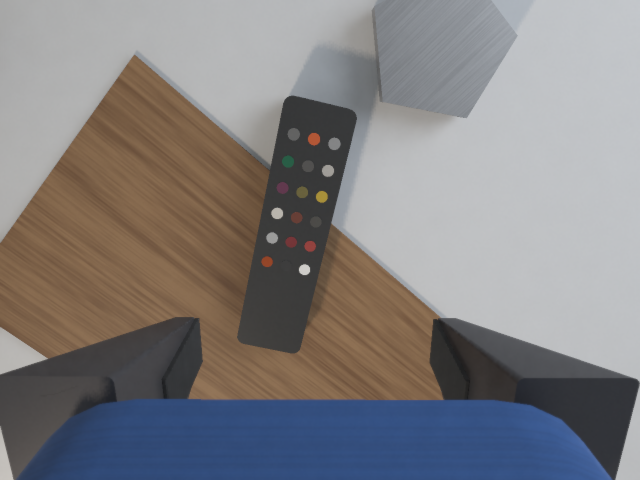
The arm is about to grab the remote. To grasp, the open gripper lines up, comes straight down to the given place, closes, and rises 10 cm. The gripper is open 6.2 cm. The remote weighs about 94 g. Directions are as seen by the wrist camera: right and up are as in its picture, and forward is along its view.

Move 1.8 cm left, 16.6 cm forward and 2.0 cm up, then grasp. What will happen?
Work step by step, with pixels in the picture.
Open fingertips: (240, 251) and (338, 252)
Their height above the table: 1.1 cm
Way in: clear.
The fingers overlap it by 0.6 cm from their tips.
Width at the pads: 4.6 cm
Once gripped, the pads press on it about 10° from head-on.
Weight: about 94 g
Center of mass: (293, 232), 1.3 cm horizontally from the middle of where it's gripped
The pads can hold that.
Answer: It's held firmly, and lifts cleanly.

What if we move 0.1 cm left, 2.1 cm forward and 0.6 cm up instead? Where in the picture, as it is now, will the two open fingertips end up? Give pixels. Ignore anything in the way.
(217, 307) and (412, 308)

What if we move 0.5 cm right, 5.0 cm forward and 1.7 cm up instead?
(248, 266) and (412, 267)

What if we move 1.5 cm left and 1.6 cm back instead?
(118, 354) and (382, 355)

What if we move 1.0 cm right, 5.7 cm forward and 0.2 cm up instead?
(263, 304) and (420, 304)
